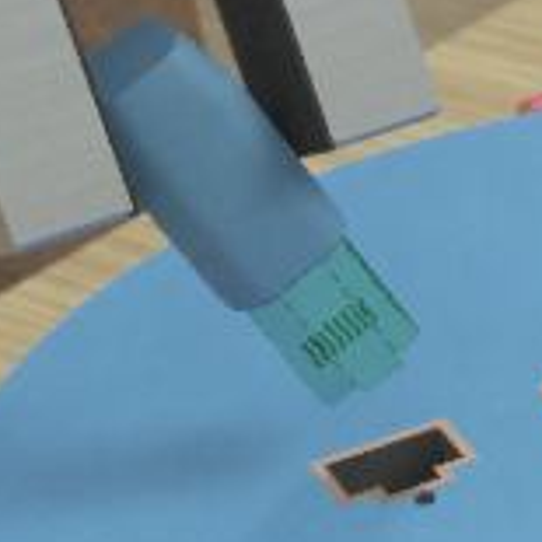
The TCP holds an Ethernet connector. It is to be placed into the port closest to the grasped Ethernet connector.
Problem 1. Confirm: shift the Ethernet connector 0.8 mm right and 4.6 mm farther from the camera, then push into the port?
Not yet. That move goes the wrong way. Tilt the Ethernet connector's rear end 22.7° right and 4.2° farther from the camera, pivoting on its lower end. Twist it 2.8° clockwise, as seen from its rear end. Shift the Ethernet connector 0.8 mm right and 4.6 mm closer to the camera. Then slide it straight in.
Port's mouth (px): (394, 461)
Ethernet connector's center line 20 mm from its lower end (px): (248, 217)
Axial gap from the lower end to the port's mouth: 9.4 mm
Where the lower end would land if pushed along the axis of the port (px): (381, 440)
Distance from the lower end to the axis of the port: 4.7 mm
